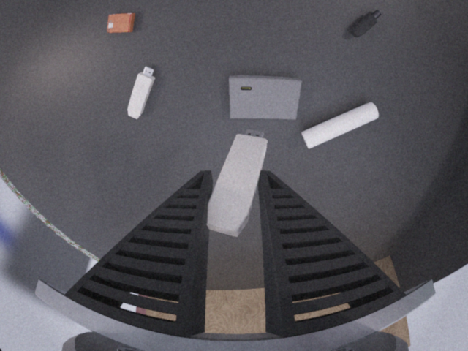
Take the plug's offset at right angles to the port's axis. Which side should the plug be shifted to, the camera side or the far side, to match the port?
The camera side, 3.2 mm.

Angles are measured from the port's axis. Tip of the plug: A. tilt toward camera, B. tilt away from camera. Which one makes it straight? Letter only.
B

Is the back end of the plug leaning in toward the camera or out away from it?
away

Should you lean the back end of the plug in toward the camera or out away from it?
toward

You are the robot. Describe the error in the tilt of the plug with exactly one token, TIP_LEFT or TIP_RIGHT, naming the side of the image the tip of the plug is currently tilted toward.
TIP_RIGHT

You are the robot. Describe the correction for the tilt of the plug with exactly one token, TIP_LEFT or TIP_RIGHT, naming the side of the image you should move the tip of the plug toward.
TIP_LEFT
